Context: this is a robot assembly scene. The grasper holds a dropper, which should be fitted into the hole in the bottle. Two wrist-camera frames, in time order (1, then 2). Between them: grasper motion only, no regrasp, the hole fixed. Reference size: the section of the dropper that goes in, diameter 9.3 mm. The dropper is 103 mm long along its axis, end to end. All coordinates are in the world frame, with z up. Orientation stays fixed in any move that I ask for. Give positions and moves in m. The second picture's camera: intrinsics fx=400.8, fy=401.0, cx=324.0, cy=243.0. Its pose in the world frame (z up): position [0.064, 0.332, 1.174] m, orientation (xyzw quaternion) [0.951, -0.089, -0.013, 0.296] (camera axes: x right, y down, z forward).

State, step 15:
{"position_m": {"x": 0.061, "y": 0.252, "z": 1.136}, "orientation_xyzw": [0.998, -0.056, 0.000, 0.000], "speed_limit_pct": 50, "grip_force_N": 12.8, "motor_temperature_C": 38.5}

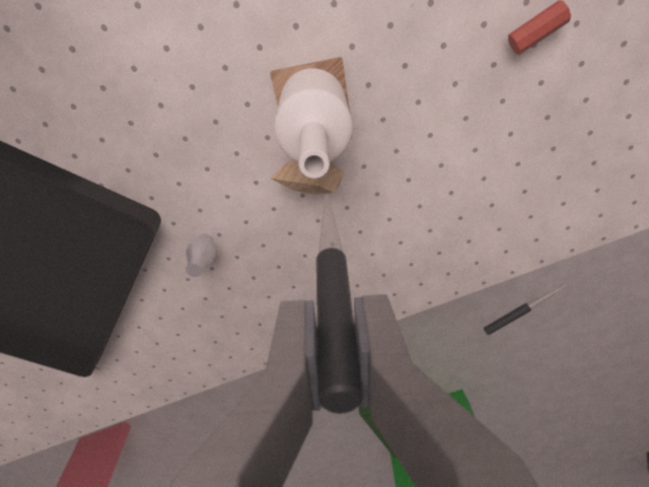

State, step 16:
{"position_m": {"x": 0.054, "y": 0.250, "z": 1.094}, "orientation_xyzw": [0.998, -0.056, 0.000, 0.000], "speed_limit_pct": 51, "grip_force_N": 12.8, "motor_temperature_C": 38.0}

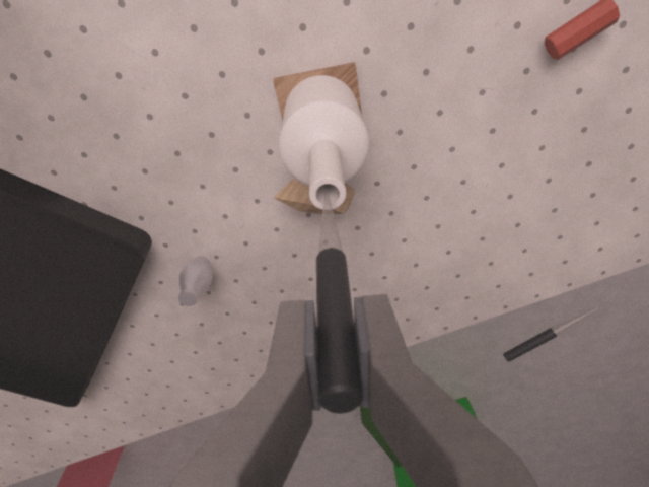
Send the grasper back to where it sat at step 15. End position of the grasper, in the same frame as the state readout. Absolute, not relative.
{"x": 0.061, "y": 0.252, "z": 1.136}
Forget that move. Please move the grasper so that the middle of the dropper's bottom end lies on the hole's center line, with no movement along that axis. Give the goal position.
{"x": 0.054, "y": 0.250, "z": 1.094}
